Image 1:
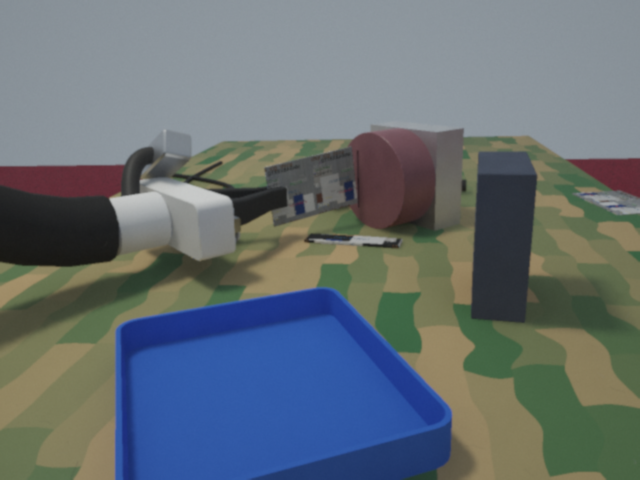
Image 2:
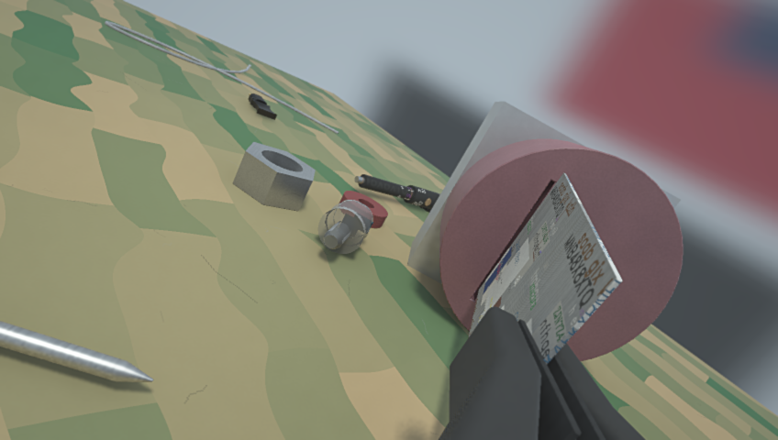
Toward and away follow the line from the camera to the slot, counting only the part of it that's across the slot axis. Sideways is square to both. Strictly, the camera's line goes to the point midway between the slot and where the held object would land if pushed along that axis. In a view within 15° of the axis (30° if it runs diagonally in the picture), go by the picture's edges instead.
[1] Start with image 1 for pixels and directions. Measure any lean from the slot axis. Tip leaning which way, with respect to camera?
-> Toward the camera.

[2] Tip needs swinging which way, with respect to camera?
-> Away from the camera.

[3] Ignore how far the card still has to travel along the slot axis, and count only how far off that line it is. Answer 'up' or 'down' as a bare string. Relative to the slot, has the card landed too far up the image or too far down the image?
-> up

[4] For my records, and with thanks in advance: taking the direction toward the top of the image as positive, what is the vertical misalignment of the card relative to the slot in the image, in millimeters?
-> +4.8 mm

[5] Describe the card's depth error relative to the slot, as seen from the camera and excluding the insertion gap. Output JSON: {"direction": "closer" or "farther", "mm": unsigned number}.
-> {"direction": "closer", "mm": 1.1}

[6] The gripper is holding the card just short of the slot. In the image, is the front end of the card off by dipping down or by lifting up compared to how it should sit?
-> up
